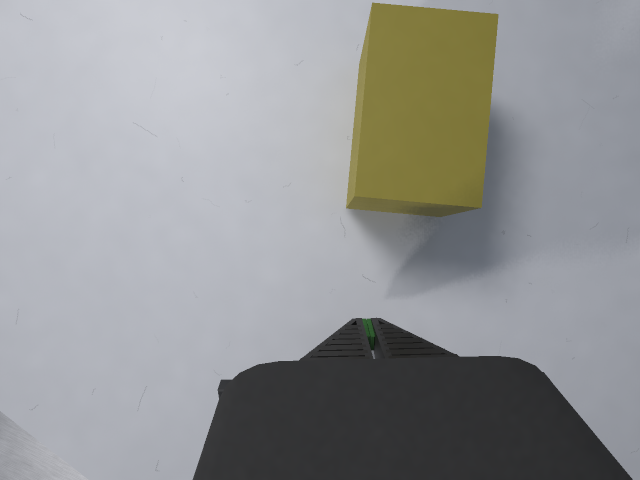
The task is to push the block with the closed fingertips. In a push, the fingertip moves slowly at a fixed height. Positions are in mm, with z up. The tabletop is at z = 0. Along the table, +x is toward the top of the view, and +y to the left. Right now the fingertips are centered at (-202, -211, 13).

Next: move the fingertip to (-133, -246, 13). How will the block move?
It slides, and turns counterclockwise by about 15° (seen from above).
